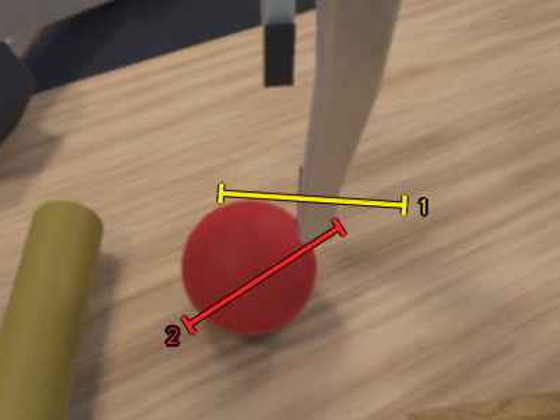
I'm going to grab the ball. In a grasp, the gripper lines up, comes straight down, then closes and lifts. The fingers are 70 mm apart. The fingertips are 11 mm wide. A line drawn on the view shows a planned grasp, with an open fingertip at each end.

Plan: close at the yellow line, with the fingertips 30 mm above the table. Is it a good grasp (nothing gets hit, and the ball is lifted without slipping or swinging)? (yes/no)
no
